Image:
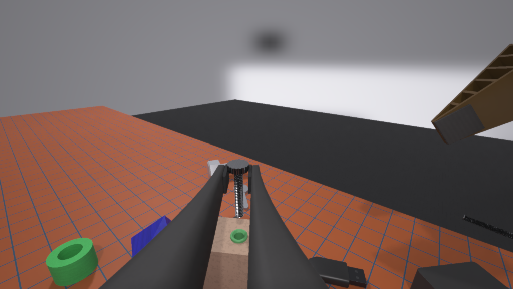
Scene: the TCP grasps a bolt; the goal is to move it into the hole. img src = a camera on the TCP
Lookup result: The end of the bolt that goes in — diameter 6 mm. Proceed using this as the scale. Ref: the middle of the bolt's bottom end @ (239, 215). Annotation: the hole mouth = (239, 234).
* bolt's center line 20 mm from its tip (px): (238, 191)
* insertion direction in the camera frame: [-0.01, 0.94, 0.35]
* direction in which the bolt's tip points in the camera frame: [0.00, 0.94, 0.35]
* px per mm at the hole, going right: 1.5
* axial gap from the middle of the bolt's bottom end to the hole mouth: 10.3 mm
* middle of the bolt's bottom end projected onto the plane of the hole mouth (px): (239, 227)

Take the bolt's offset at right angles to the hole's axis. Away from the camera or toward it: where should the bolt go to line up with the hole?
Toward it

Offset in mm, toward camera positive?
-7.4 mm

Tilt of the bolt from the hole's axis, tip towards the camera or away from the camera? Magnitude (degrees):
0°
